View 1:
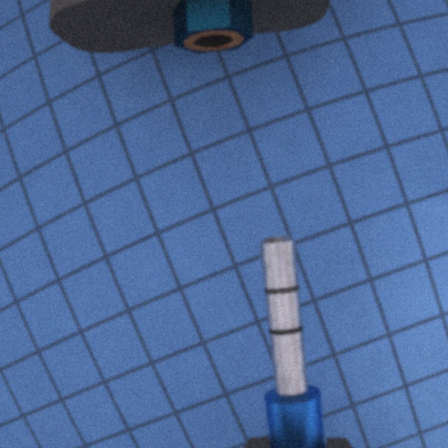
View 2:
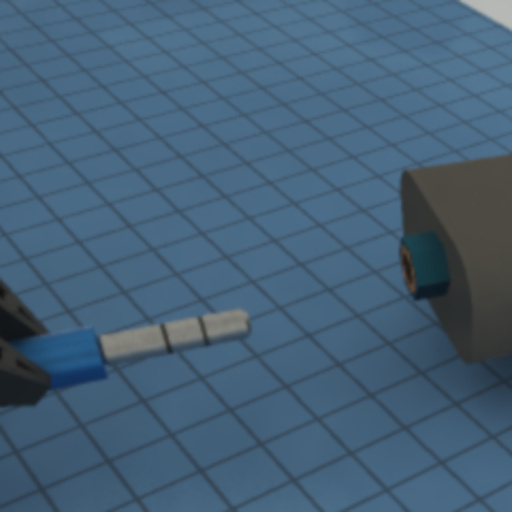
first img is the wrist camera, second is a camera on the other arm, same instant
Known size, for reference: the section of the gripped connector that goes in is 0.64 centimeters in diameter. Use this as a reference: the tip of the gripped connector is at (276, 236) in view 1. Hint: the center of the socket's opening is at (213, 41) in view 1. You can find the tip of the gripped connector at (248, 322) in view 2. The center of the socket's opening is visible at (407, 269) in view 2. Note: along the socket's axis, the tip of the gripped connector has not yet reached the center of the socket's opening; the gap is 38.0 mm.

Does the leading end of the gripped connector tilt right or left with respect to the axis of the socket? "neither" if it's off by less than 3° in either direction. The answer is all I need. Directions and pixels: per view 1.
neither
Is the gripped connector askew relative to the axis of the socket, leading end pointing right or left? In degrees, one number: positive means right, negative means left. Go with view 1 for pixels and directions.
-1
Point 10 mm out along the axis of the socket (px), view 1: (216, 90)
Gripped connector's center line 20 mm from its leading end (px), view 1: (287, 343)
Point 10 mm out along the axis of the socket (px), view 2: (365, 277)
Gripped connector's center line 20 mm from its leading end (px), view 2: (151, 342)
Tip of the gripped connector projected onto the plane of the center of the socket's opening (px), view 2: (420, 289)
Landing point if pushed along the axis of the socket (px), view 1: (262, 35)
